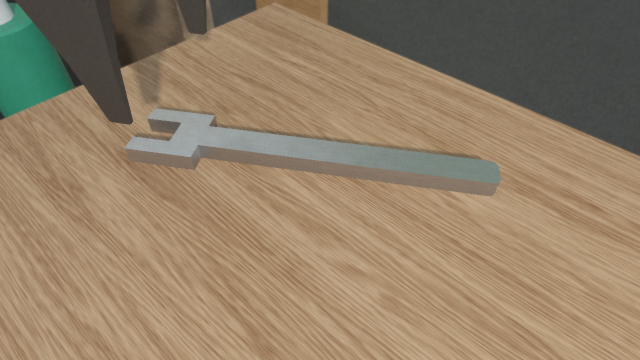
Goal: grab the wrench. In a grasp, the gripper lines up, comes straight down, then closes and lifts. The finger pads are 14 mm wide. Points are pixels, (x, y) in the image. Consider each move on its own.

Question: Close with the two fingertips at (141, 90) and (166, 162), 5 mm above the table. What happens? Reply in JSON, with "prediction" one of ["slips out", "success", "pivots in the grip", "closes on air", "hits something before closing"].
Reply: {"prediction": "hits something before closing"}

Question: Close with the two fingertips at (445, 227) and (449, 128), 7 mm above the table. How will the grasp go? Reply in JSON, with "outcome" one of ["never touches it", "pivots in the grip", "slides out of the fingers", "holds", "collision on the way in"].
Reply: {"outcome": "pivots in the grip"}

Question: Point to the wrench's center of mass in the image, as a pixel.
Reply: (294, 153)

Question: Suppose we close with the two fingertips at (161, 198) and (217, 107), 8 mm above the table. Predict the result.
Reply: It swings in the fingers, since they grip too far from its center of mass.

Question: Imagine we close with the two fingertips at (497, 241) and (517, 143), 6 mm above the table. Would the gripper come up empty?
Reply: Yes.

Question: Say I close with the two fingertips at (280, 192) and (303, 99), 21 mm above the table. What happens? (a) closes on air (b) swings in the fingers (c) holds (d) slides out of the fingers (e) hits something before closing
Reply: a

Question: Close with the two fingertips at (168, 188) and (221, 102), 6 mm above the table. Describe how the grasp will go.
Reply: It swings in the fingers, since they grip too far from its center of mass.

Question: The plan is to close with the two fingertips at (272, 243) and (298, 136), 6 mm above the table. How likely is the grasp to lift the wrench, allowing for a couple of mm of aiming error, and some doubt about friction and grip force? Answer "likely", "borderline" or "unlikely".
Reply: likely
